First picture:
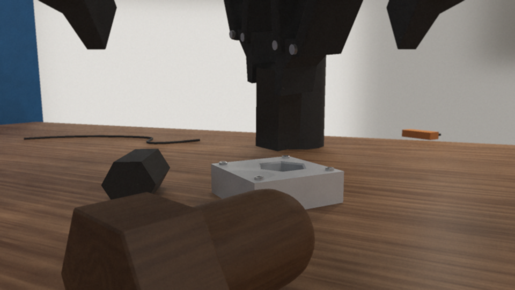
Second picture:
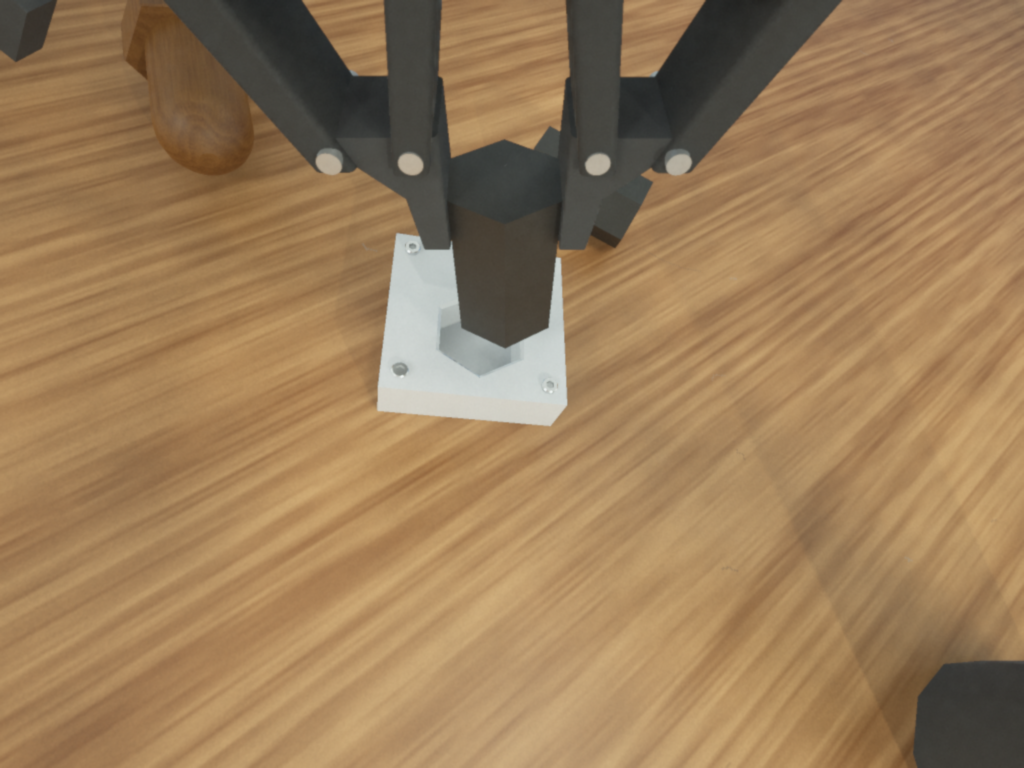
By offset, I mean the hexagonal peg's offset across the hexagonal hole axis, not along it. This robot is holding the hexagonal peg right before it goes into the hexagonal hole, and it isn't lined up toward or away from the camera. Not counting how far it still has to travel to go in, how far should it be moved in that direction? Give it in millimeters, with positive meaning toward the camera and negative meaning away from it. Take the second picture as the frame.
+1.8 mm
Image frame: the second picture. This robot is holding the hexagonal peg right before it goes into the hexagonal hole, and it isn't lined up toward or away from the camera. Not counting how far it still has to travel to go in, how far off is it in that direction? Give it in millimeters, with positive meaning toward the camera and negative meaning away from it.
-1.8 mm
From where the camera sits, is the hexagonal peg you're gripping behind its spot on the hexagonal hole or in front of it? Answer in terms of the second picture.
Behind
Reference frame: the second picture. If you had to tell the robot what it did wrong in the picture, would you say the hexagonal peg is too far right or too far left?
I'd say it's too far right.
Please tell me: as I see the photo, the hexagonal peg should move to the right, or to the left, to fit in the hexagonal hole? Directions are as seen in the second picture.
To the left
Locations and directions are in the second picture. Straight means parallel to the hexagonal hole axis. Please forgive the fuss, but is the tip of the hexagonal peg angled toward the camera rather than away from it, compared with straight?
Yes
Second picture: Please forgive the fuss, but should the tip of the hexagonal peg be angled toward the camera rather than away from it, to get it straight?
No
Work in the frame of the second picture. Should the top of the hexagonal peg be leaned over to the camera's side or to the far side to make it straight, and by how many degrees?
To the camera's side, 2 degrees.
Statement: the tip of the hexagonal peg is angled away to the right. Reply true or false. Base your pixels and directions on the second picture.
true
